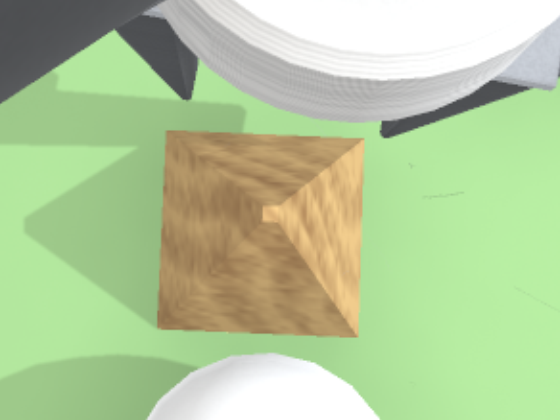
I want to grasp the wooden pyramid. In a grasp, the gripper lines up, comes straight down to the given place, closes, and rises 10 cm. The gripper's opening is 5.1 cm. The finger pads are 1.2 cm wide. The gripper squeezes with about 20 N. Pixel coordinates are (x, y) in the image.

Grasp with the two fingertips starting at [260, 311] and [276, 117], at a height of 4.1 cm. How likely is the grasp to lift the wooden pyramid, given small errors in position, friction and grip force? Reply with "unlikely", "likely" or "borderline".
borderline
